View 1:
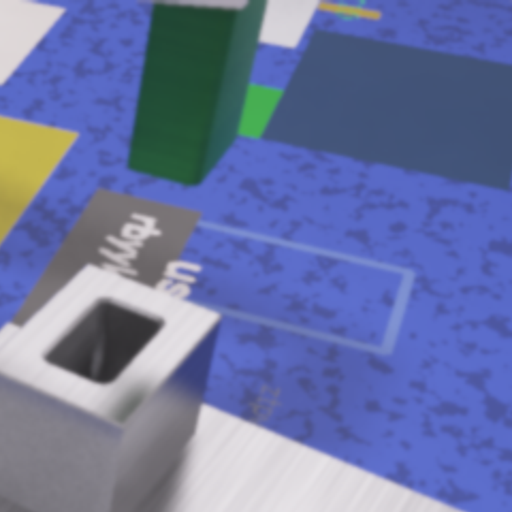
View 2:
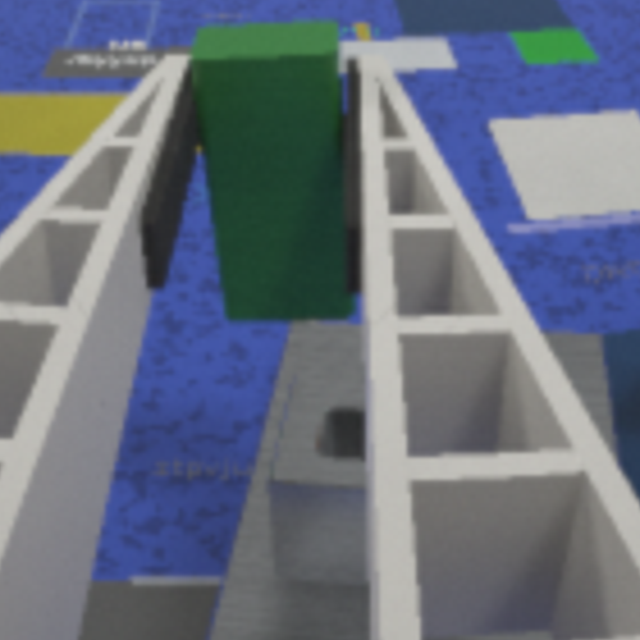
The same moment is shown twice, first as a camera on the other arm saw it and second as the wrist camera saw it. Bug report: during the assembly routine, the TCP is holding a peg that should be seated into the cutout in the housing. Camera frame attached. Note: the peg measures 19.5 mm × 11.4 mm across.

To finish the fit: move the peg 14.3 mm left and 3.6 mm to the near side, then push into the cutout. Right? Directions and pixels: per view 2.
Not yet. That move goes the wrong way. Tilt the peg's rear end 3° right, pivoting on its leading end. Turn it 7° clockwise, as seen from its rear end. Move the peg 14.3 mm right and 3.6 mm to the near side. Then push it straight in.
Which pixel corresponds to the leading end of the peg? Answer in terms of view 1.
(182, 151)
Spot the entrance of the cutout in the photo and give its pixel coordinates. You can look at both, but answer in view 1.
(104, 338)
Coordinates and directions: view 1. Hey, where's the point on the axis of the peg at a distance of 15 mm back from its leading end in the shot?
(202, 49)
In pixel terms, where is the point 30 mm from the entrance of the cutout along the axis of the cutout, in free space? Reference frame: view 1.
(127, 166)
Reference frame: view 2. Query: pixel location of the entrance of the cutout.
(382, 433)
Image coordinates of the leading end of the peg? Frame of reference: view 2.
(291, 298)
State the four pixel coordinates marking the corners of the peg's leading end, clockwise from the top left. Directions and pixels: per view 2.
(230, 278), (355, 274), (355, 319), (223, 323)
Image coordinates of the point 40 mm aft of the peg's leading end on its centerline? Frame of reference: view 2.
(267, 62)
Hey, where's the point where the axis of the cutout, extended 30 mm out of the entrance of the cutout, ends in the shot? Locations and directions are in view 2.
(386, 292)
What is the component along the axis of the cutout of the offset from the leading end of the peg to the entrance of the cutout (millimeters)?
26.2 mm
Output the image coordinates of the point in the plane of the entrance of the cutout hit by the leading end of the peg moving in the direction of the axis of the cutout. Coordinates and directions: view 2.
(295, 419)
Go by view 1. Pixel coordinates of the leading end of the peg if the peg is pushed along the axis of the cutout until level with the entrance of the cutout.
(157, 297)
